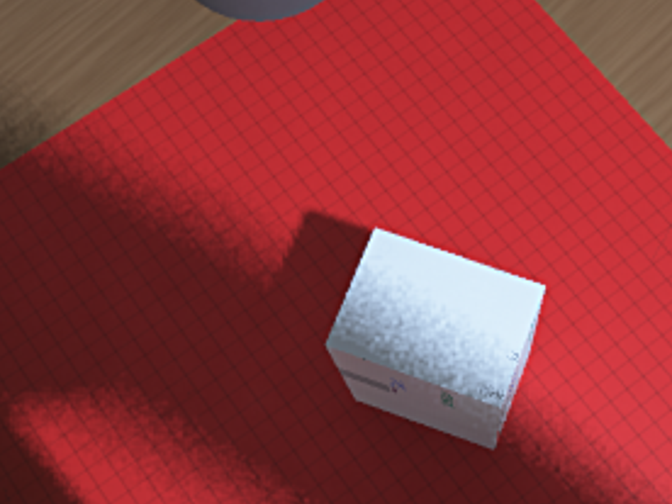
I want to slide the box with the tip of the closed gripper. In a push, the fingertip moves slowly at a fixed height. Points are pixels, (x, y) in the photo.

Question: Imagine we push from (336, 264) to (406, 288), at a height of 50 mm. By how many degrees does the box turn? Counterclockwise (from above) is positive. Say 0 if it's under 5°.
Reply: -14
